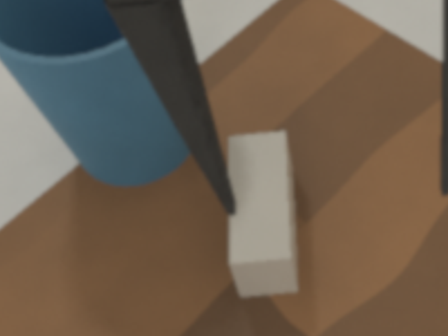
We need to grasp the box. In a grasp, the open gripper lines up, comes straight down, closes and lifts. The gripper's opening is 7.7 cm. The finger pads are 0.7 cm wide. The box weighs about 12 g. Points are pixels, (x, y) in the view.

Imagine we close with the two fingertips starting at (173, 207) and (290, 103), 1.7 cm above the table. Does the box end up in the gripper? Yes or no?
No
